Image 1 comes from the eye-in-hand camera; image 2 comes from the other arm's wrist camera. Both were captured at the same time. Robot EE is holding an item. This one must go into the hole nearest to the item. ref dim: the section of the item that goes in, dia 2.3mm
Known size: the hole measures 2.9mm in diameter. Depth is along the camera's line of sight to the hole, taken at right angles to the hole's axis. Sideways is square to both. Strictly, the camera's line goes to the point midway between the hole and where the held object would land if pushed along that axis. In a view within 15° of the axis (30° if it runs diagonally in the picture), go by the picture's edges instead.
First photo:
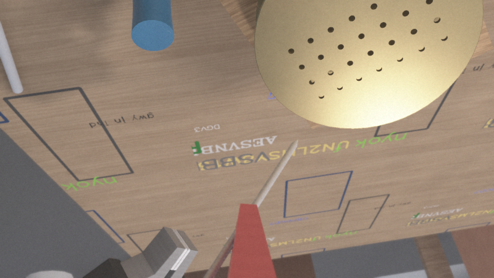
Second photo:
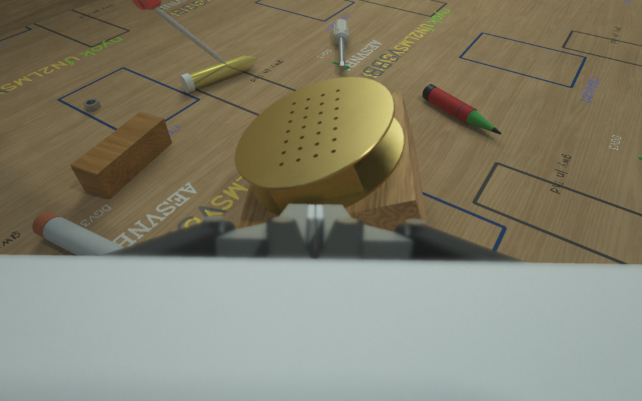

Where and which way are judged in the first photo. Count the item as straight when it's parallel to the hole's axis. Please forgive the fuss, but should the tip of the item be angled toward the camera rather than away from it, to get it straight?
Yes
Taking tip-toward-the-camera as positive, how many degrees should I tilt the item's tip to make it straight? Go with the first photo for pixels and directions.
3 degrees
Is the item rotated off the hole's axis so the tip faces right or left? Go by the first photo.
right
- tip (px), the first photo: [297, 139]
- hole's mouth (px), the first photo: [291, 51]
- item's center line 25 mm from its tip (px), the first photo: [268, 185]
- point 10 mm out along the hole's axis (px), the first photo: [291, 62]
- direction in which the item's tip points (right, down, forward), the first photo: [0.46, -0.58, 0.67]
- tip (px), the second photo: [226, 64]
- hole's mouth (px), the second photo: [281, 164]
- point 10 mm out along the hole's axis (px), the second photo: [273, 150]
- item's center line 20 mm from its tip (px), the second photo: [191, 37]
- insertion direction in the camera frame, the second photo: [0.35, 0.67, 0.65]
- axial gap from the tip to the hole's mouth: 62.5 mm
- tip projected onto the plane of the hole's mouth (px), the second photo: [282, 163]
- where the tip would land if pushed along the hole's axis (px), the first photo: [292, 51]
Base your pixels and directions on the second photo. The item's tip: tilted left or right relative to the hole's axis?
right
